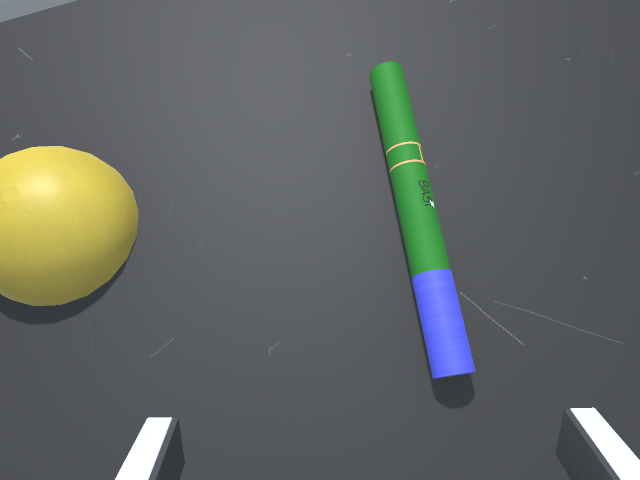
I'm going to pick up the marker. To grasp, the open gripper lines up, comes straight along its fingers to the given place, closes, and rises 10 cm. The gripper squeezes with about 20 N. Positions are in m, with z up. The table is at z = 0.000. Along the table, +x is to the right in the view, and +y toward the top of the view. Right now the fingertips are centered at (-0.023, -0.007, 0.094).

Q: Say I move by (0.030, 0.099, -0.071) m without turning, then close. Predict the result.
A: The fingers miss it, and close on air.

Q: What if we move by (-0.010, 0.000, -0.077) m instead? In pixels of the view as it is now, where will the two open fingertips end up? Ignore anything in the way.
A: (210, 428) and (431, 423)

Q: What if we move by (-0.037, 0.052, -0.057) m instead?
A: (132, 271) and (355, 266)

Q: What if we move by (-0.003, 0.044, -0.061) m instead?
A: (230, 297) and (451, 292)

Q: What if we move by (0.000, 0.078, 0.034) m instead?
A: (171, 16) and (575, 8)

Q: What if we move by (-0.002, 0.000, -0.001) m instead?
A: (175, 439) and (548, 431)
